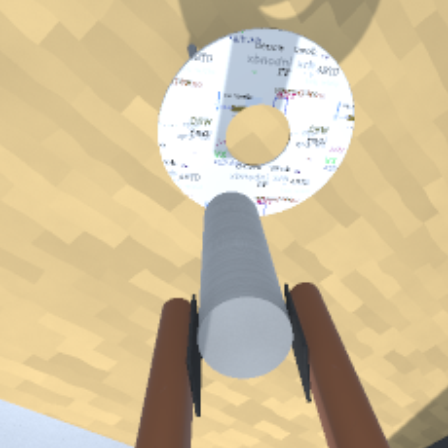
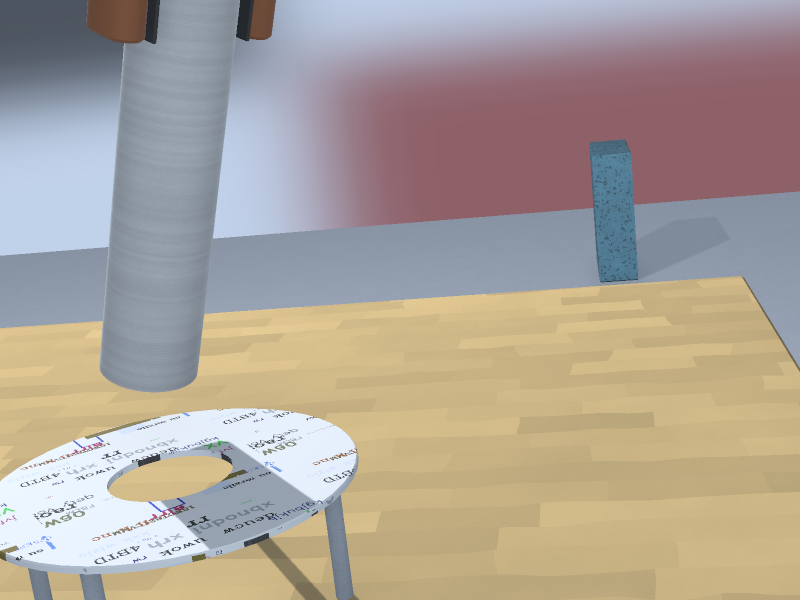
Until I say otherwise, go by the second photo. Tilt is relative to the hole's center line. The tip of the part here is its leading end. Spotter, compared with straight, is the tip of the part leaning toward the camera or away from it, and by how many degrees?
Away from the camera, 13°

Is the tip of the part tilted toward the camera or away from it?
away

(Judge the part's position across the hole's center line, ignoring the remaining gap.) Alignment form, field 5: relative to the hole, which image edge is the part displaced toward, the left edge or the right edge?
Left edge

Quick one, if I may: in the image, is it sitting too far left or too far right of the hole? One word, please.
left

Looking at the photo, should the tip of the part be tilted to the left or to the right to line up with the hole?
To the right.

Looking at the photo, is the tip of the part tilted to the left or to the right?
To the left.

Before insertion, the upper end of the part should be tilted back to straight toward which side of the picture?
Left

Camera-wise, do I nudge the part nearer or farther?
nearer

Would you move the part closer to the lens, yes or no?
Yes
